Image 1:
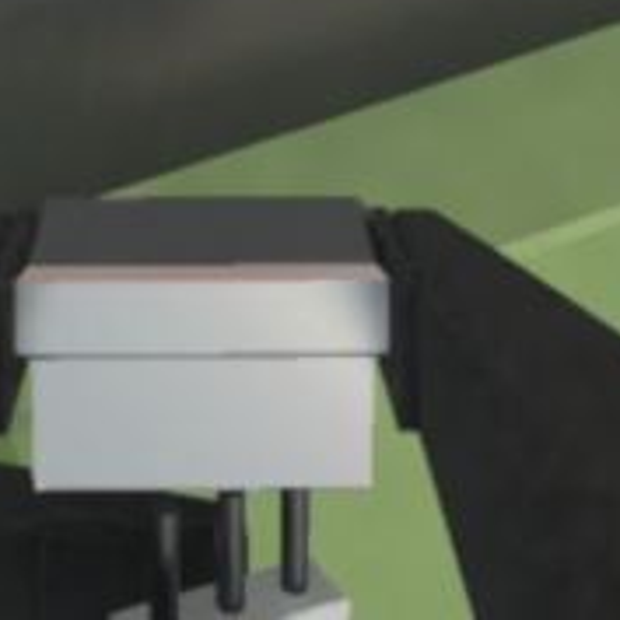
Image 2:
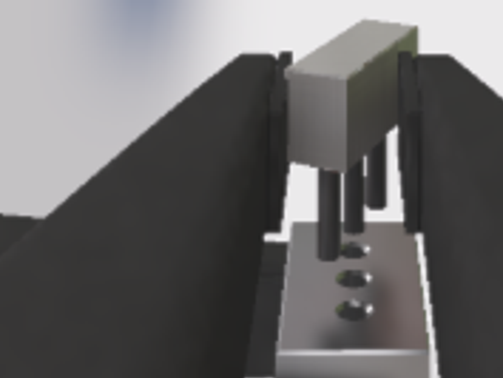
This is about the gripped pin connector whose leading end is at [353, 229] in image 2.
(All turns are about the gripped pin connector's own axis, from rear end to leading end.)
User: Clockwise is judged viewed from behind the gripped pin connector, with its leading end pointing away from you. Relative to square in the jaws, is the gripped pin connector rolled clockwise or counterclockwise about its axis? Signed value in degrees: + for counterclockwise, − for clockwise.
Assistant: -24.7
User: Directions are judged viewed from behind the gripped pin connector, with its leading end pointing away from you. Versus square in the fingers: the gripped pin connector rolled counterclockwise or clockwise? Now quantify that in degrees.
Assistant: Clockwise, 24.7°
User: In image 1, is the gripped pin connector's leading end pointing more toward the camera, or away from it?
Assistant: Toward
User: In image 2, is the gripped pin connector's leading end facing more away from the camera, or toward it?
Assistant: Away
